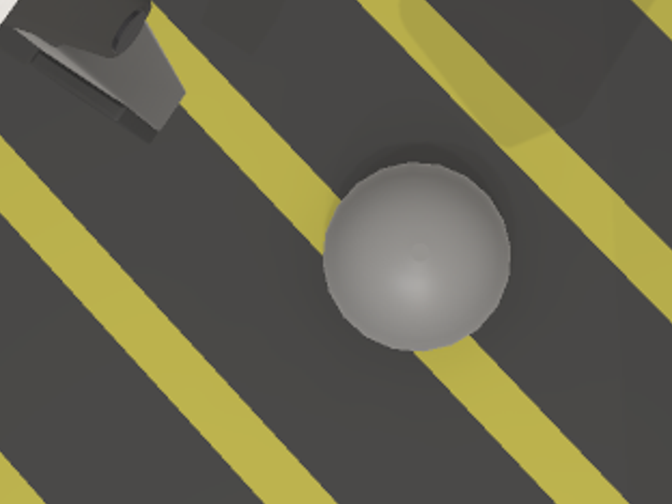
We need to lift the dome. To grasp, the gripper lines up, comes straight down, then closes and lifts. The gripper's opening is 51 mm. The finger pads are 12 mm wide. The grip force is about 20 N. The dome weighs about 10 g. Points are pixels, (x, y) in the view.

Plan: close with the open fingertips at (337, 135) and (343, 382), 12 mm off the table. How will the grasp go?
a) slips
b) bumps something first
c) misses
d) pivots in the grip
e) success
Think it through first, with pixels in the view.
Way in: clear.
The fingers overlap it by 6 mm from their tips.
They meet a corner or a slope.
That's too steep for friction to hold.
Answer: a
